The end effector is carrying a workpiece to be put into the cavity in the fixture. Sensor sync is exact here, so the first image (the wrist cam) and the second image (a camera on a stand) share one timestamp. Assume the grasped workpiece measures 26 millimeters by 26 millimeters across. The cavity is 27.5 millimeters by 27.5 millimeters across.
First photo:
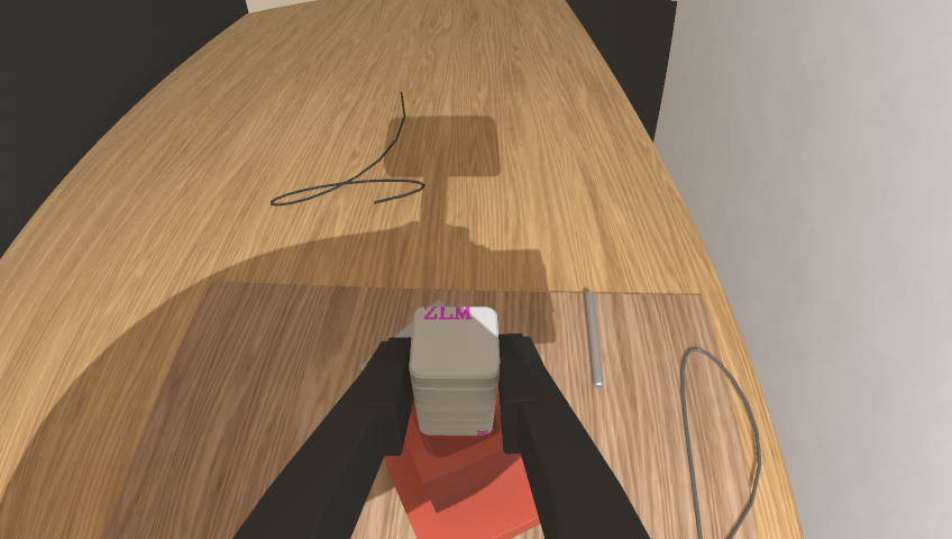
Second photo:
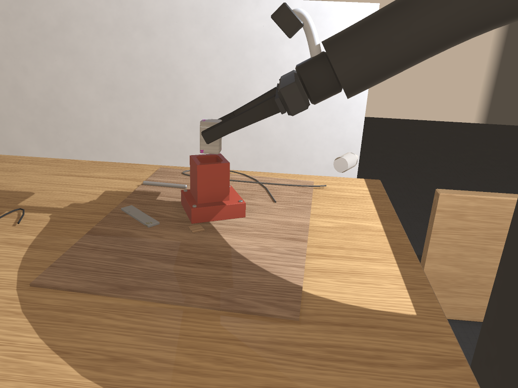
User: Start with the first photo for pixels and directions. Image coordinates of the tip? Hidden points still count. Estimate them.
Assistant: [455, 404]

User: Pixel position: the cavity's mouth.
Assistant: [454, 412]

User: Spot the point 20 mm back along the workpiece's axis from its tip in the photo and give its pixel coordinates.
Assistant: [455, 376]

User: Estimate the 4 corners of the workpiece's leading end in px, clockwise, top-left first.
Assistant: [423, 375], [488, 375], [490, 434], [420, 434]

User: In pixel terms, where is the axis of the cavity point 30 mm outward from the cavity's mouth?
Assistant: [447, 372]

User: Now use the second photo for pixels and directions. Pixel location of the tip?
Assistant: [210, 151]

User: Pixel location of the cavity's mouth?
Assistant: [209, 158]

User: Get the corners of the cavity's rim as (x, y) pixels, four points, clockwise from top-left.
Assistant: [196, 156], [216, 155], [222, 161], [201, 162]

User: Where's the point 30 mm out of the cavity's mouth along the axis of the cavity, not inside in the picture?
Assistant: [209, 137]

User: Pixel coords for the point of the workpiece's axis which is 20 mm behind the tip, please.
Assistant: [210, 136]

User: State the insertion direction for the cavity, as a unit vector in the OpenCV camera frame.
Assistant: [-0.04, 0.92, 0.38]

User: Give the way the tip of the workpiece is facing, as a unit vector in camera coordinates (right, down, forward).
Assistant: [-0.05, 0.95, 0.32]

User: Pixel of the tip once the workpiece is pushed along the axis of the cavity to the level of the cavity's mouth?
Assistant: [210, 158]

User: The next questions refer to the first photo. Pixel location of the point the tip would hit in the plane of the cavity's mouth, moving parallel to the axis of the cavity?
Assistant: [457, 415]

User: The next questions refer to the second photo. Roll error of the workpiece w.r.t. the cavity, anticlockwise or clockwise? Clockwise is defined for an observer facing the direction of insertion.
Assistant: Clockwise

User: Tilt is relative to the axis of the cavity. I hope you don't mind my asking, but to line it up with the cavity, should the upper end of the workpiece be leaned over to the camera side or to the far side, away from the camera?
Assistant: Camera side

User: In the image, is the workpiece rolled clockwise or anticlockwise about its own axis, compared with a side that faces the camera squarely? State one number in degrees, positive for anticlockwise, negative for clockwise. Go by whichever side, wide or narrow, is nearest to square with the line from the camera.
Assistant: -9

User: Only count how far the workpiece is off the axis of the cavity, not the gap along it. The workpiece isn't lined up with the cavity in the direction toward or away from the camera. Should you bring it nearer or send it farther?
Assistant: Nearer

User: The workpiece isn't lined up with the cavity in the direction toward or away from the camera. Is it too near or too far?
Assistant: Too far

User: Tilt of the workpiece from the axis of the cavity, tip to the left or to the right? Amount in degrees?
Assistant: 1° left

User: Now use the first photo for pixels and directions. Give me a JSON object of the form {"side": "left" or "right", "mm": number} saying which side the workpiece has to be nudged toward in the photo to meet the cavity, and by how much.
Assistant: {"side": "left", "mm": 1}

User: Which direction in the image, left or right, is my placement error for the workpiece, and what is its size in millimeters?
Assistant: Right, 1 mm
